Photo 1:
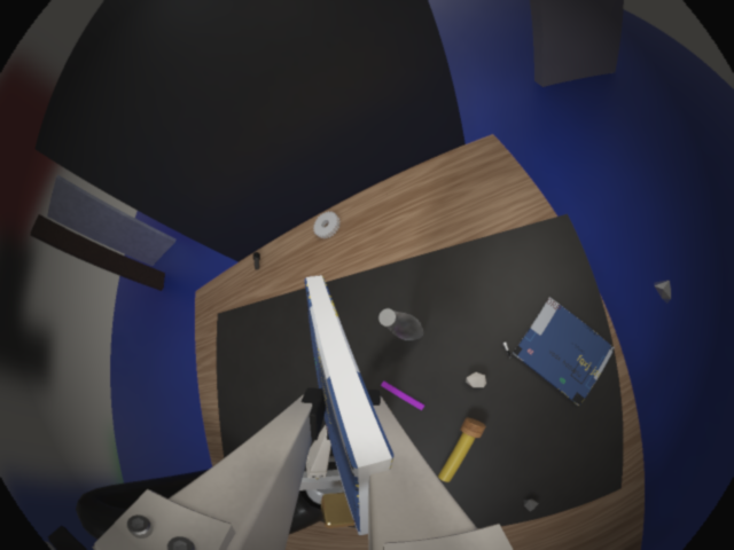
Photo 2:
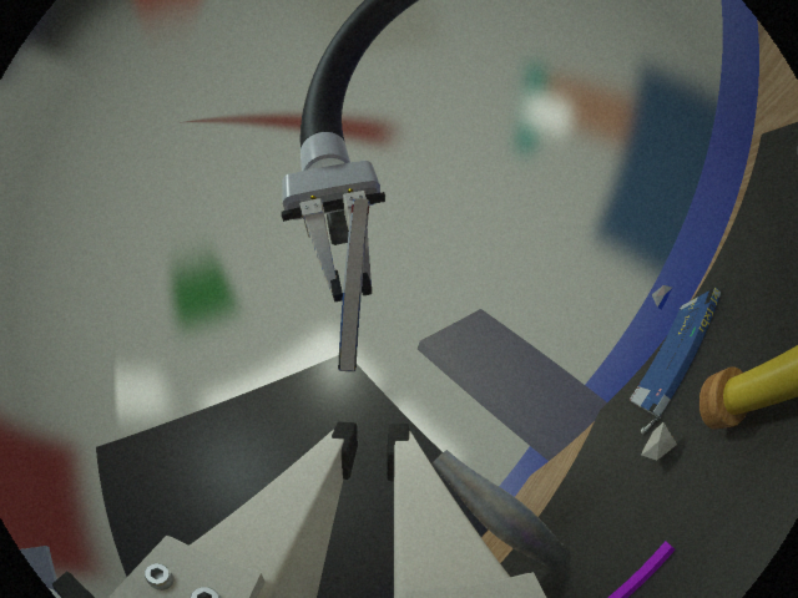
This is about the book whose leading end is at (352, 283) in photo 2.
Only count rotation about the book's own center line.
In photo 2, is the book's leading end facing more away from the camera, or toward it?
toward
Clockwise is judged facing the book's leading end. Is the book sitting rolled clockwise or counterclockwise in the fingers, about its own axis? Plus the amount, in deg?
clockwise, 16.9°
